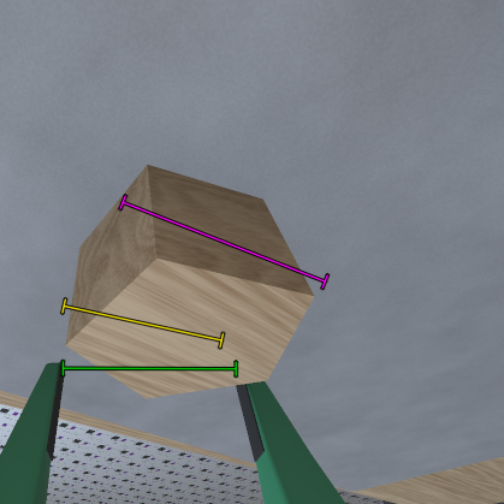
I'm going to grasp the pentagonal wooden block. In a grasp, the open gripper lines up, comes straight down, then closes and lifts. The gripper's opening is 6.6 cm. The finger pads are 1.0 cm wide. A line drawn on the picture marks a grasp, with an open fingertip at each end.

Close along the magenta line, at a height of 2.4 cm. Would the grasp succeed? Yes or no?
Yes
